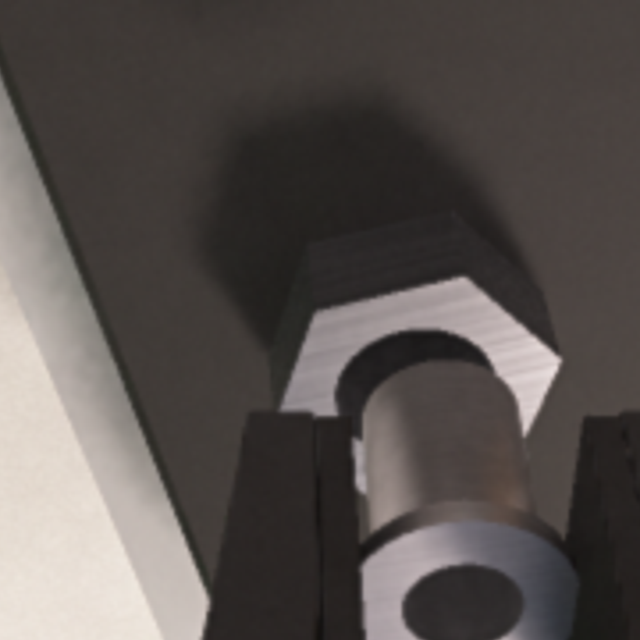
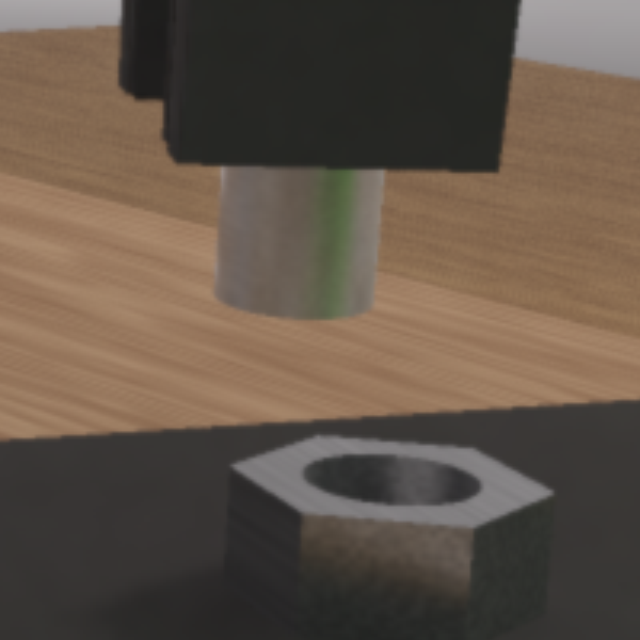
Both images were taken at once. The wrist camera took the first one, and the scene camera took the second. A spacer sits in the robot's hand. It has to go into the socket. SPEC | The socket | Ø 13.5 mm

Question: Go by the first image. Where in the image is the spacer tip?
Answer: [441, 422]
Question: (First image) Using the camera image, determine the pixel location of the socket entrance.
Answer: [416, 393]
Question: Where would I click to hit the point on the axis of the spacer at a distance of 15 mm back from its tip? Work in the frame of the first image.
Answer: [457, 562]
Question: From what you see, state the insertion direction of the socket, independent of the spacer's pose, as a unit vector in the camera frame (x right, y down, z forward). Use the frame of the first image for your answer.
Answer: [-0.04, -0.66, 0.75]
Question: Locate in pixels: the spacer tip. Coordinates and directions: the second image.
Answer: [293, 298]
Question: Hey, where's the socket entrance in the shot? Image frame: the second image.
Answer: [391, 479]
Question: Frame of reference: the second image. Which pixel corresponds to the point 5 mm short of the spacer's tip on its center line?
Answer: [298, 231]
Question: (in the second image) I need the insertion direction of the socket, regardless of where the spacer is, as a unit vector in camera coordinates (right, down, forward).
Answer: [-0.05, 0.98, 0.19]
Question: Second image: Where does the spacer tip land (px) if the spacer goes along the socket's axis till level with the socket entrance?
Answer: [281, 478]
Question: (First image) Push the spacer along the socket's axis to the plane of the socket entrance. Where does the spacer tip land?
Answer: [421, 311]
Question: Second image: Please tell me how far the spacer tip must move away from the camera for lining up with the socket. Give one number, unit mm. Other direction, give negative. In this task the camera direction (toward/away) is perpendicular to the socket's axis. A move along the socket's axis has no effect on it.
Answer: 2.1
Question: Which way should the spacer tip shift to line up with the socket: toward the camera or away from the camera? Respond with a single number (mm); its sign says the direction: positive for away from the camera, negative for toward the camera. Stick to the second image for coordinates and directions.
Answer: 2.1
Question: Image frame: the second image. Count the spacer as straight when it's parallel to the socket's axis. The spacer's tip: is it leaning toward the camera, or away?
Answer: away
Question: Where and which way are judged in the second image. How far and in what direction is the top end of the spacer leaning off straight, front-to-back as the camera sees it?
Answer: 2.4° toward the camera
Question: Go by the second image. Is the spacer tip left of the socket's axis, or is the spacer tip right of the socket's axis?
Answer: Left
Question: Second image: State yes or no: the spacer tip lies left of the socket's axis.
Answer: Yes
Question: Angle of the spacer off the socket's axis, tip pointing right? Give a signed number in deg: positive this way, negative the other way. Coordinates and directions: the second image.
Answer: -0.5
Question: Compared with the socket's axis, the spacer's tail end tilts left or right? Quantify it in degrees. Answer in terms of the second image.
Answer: Right, 0.5°
